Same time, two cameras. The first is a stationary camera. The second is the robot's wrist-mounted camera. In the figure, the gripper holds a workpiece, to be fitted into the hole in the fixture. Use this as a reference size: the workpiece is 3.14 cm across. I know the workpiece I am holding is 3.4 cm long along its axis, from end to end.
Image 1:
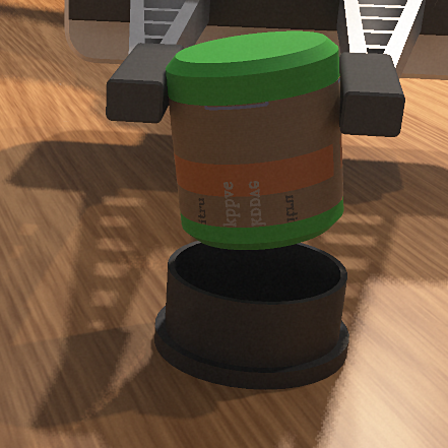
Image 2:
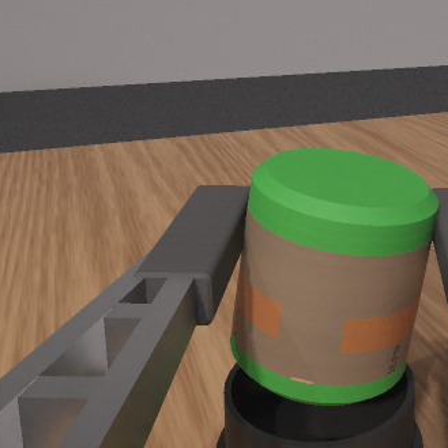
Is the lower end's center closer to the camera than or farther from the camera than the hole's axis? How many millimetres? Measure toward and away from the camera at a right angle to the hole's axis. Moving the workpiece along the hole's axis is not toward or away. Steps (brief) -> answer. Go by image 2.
Image 2: lower end at (317,354), hole at (320,381)
Image 1: lower end at (261,225), hole at (256,267)
Let g be the gap along the axis, d the offset away from image 2's camera, and s the offset to the right in image 2
s ≈ -0.4 mm
In image 2 it looks 4.4 mm out along the axis: 0.82 g + 0.57 d = 4.4
In image 1 it looks 8.3 mm out along the axis: 0.92 g - 0.38 d - 0.02 s = 8.3
Solving: g = 7.7 mm, d = -3.3 mm
=> closer, 3.3 mm
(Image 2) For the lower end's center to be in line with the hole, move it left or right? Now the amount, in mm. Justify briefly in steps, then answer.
Lower end at (317,354), hole at (320,381)
Gap along the axis ≈ 7.7 mm
Pushed straight in, it lands at (318,392)
Its miss has a component of 2.4 px left
Scale that way ≈ 5.46 px/mm
Offset = 2.4 / 5.46 = 0.4 mm
=> right, 0.4 mm
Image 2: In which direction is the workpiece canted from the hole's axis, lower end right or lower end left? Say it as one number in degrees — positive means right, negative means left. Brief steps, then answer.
Lower end at (317,354)
30 mm back along its center line: (344,199)
If it were straight, that would be at (317,196)
The difference has a component of 27.0 px right
At about 5.95 px/mm, that's 27.0 / 5.95 = 4.5 mm
Its back end leans asin(4.5 / 30) = 9° that way, so its lower end points left
=> -9
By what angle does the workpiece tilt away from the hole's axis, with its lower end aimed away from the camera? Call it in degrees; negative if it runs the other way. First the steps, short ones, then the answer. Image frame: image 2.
Lower end at (317,354)
30 mm back along its center line: (344,199)
If it were straight, that would be at (317,196)
The difference has a component of 1.3 px closer to the camera
At about 2.07 px/mm, that's 1.3 / 2.07 = 0.6 mm
Its back end leans asin(0.6 / 30) = 1° that way, so its lower end points farther from the camera
=> 1
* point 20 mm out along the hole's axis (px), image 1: (265,169)
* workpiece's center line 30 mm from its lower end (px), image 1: (251,70)
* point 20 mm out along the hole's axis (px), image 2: (320,283)
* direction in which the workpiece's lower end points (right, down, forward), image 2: [-0.17, 0.96, 0.24]
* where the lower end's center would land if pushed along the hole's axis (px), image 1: (258,261)
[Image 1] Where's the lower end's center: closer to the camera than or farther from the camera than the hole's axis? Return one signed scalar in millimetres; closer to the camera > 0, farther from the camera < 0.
-3.3
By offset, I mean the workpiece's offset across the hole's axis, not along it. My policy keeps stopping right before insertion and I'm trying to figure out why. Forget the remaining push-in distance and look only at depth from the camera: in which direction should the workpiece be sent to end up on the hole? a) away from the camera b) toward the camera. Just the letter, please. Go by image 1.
b
